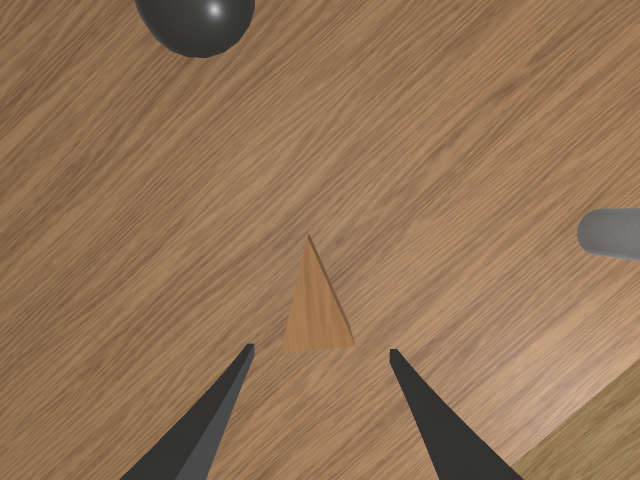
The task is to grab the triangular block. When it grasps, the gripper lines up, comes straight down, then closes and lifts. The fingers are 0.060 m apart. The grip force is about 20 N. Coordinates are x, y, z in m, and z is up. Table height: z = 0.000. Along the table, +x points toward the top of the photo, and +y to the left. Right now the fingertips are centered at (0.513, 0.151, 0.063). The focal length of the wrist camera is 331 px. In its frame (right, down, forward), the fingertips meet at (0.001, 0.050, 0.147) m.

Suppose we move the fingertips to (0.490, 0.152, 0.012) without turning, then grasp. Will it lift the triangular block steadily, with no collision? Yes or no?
No
